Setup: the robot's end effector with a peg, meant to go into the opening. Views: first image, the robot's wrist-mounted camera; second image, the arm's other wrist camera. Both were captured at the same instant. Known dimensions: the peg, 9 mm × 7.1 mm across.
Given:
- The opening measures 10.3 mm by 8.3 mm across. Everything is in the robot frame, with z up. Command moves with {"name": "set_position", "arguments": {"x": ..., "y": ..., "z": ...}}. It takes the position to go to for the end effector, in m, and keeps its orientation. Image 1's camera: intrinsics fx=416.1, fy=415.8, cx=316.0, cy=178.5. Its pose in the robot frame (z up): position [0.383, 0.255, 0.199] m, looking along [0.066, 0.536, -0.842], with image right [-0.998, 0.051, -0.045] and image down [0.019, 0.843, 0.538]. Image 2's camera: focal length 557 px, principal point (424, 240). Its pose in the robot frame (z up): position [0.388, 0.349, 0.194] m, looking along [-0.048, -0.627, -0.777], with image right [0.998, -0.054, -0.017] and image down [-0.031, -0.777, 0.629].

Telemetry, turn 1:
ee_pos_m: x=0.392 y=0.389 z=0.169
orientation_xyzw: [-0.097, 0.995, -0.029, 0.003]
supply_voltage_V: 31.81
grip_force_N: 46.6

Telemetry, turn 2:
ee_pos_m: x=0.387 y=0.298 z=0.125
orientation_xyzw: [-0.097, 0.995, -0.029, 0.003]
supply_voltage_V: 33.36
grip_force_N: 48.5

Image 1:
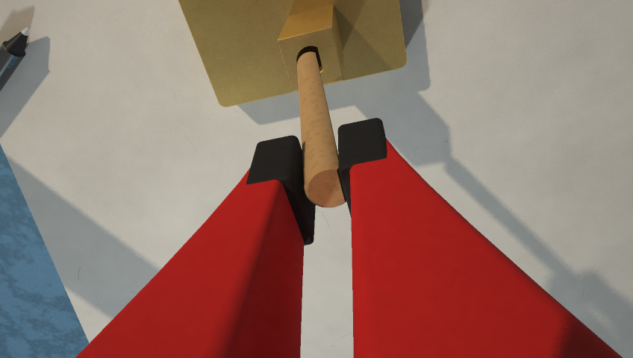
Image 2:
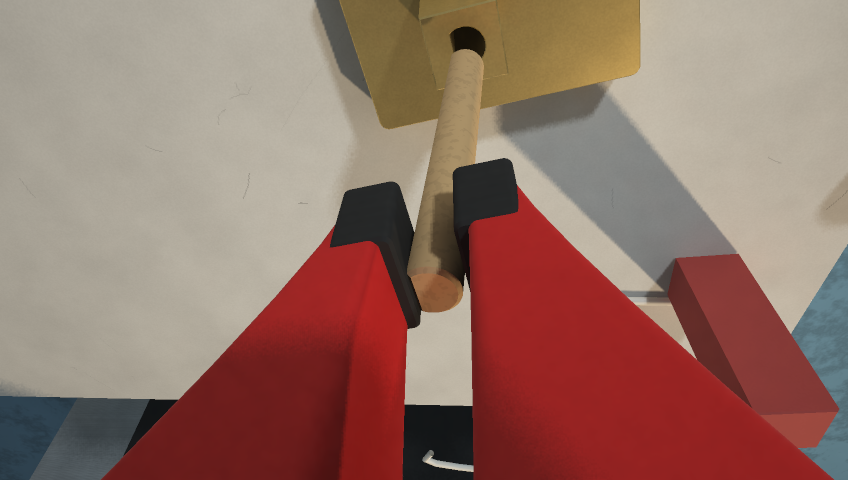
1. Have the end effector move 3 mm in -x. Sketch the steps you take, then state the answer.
Now at x=0.387 y=0.298 z=0.125
Move by x=-0.003 y=0.000 z=0.000
x: 0.387 - 0.003 = 0.384
y: 0.298 + 0.000 = 0.298
z: 0.125 + 0.000 = 0.125
Answer: {"name": "set_position", "arguments": {"x": 0.384, "y": 0.298, "z": 0.125}}
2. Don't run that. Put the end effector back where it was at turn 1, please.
{"name": "set_position", "arguments": {"x": 0.392, "y": 0.389, "z": 0.169}}
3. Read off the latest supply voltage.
33.36 V
